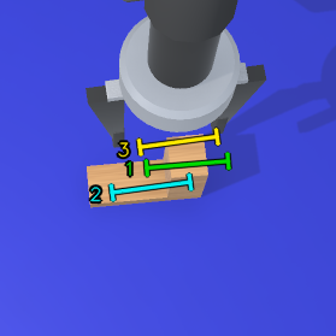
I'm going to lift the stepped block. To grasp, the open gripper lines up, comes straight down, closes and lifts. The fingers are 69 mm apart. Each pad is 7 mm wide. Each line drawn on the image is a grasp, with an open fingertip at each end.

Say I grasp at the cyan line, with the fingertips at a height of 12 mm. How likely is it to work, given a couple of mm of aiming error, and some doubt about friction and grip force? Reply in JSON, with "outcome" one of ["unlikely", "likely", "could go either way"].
{"outcome": "unlikely"}
